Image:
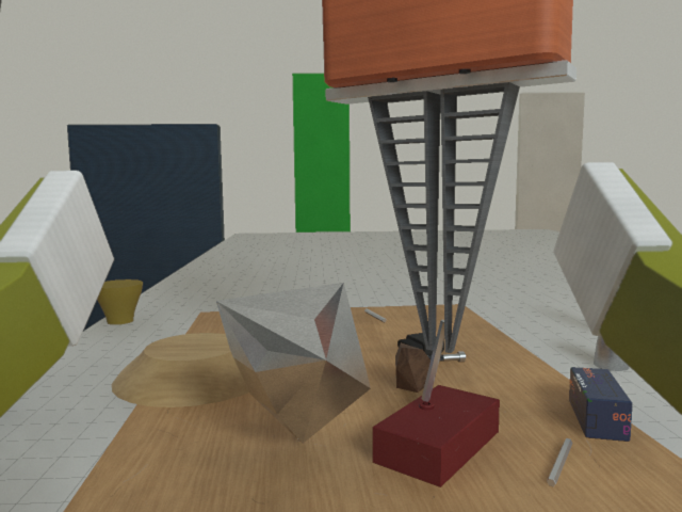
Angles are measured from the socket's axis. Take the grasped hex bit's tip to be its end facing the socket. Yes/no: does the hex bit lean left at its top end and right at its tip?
no
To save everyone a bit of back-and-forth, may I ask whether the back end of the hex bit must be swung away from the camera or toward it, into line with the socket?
Away
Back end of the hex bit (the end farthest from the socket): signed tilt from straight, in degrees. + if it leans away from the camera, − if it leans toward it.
-6°
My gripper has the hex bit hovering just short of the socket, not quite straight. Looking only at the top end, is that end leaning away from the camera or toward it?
Toward the camera.
